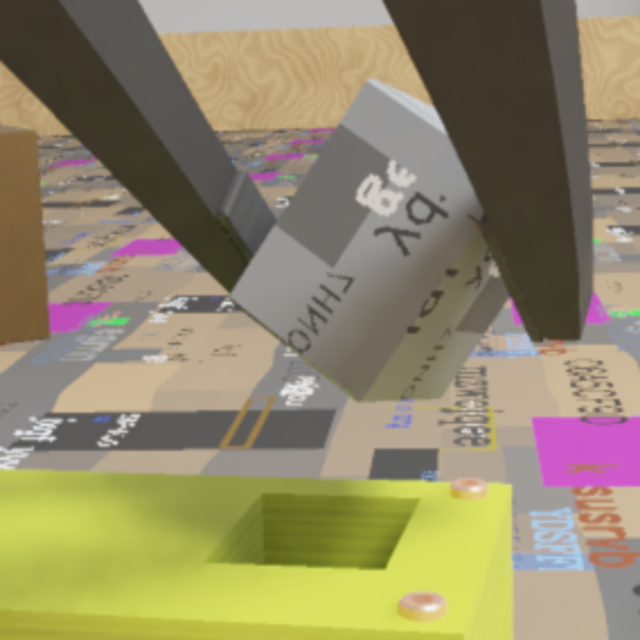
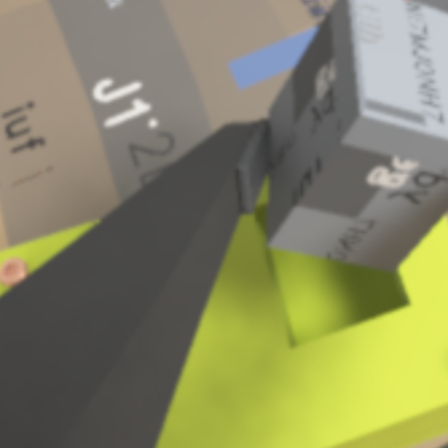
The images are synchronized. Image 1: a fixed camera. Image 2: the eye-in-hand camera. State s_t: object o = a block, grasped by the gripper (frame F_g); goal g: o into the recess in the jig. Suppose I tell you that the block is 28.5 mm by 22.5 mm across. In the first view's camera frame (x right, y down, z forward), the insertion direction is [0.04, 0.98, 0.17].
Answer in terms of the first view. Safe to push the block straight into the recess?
No. Tilt the block's top 34 deg to the left and 4 deg further from the camera, pivoting on its leading end. Twist it 16 deg anticlockwise, as seen from its top. Move the block 3.4 mm to the left and 0.9 mm nearer to the camera. Then slide it straight in.
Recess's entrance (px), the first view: (318, 528)
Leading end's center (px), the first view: (337, 353)
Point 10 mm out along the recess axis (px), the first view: (315, 457)
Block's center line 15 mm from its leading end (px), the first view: (398, 260)
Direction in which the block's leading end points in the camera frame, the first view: [-0.53, 0.82, 0.20]
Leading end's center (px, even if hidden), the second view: (327, 190)
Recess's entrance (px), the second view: (329, 254)
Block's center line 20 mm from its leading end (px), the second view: (381, 117)
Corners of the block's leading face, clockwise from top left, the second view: (269, 116), (375, 144), (389, 270), (269, 245)
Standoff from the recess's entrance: 23.9 mm
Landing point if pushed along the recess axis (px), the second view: (341, 242)
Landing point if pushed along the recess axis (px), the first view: (343, 525)

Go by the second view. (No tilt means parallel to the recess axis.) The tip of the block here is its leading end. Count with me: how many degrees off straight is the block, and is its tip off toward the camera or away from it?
5 degrees, toward the camera.

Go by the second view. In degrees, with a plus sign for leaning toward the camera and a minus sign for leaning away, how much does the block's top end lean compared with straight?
-5°
